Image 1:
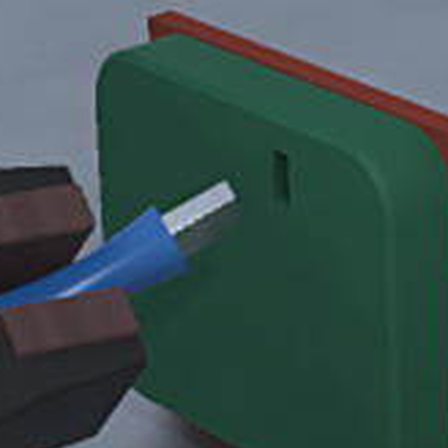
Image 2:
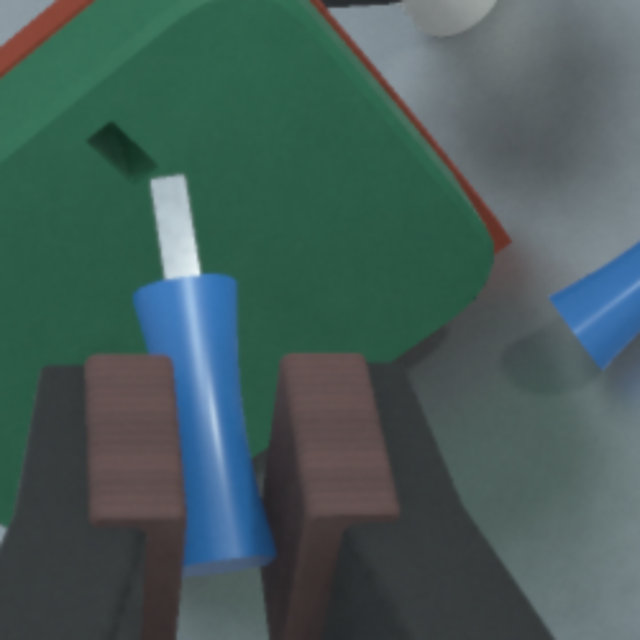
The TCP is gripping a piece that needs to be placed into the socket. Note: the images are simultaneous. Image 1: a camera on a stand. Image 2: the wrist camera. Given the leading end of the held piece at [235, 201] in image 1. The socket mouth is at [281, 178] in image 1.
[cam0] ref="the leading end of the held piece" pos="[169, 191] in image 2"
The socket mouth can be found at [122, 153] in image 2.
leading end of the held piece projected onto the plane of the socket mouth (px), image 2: [145, 129]

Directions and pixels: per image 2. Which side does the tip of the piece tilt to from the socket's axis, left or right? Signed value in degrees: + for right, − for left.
11

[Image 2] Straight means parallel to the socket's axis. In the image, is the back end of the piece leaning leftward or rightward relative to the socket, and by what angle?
Leftward, 11°

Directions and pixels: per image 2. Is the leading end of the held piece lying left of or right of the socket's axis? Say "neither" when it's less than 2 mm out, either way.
right
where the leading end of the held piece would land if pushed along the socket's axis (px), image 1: [296, 180]
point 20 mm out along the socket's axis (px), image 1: [167, 217]

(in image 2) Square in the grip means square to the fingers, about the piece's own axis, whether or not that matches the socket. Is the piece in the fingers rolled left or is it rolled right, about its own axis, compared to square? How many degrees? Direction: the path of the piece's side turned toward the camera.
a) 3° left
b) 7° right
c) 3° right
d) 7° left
d
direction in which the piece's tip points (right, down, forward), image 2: [-0.12, -0.96, 0.25]
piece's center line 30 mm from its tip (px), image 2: [216, 508]

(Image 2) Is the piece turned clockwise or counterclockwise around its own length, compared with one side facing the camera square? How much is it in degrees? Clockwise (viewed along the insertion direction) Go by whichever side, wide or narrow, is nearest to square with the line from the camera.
0°

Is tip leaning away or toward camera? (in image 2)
toward
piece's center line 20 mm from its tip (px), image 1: [107, 275]
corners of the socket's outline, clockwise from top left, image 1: [272, 148], [287, 155], [289, 207], [274, 200]

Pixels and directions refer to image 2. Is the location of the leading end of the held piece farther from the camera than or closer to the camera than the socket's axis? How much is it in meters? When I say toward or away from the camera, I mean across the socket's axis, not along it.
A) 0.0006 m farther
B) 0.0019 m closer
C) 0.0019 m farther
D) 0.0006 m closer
B

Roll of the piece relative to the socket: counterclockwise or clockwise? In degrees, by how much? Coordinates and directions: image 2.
clockwise, 29°
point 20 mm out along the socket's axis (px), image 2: [166, 277]

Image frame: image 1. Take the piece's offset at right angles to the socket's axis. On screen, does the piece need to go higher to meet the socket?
Yes

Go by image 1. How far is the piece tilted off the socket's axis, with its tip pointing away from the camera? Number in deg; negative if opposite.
-31

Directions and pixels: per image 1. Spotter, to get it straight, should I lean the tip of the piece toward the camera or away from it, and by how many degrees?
Away from the camera, 31°

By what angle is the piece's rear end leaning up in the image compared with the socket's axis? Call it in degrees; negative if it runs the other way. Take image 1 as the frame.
-11

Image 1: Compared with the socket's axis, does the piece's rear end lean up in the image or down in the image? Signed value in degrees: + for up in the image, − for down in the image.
-11
